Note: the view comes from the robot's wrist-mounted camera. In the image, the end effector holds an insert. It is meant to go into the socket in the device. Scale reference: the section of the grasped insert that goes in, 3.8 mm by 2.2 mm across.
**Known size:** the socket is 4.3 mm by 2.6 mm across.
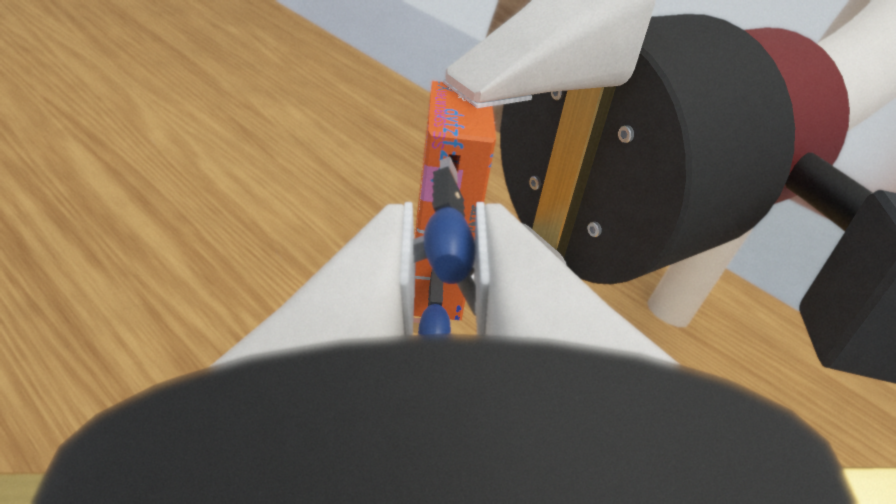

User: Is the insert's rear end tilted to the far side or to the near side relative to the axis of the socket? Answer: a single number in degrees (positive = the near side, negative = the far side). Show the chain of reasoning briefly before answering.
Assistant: If it were straight, the insert would be seen about 29° from end-on
It's seen about 28° from end-on
Its rear end leans 29 - 28 = 1° to the near side, so its leading end points to the far side
Final answer: 1
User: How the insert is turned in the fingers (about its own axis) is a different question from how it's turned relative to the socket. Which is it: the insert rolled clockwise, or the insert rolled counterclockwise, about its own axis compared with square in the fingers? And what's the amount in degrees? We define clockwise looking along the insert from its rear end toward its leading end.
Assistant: counterclockwise, 23 degrees
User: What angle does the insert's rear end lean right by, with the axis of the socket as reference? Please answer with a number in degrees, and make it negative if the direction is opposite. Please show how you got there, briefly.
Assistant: Leading end at [448, 165]
30 mm back along its center line: [449, 253]
If it were straight, that would be at [447, 256]
The difference has a component of 2.4 px right
At about 6.11 px/mm, that's 2.4 / 6.11 = 0.4 mm
Its rear end leans asin(0.4 / 30) = 1° that way, so its leading end points left
Final answer: 1
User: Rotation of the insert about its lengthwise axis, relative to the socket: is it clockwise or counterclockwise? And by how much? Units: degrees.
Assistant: counterclockwise, 30 degrees
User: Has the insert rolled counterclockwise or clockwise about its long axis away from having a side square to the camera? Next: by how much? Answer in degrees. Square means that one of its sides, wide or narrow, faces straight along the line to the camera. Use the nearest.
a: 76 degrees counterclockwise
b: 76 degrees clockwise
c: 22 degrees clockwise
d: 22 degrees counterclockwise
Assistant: d
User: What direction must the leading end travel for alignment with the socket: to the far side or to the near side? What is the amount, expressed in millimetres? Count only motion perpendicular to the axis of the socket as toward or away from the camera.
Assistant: far side, 8.0 mm
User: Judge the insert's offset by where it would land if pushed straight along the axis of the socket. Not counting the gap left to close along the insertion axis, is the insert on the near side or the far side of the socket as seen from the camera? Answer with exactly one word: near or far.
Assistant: near
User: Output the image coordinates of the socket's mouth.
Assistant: [453, 163]
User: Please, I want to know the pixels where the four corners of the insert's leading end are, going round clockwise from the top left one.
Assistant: [439, 159], [449, 156], [457, 171], [447, 175]
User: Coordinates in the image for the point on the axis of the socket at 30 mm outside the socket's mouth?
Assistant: [453, 239]
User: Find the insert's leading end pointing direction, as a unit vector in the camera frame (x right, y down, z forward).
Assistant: [-0.01, -0.59, 0.80]
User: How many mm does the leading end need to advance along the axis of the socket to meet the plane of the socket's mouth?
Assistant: 15.4 mm
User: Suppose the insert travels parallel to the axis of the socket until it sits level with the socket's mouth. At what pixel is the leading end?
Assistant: [448, 131]
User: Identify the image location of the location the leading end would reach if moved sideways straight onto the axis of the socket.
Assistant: [453, 199]
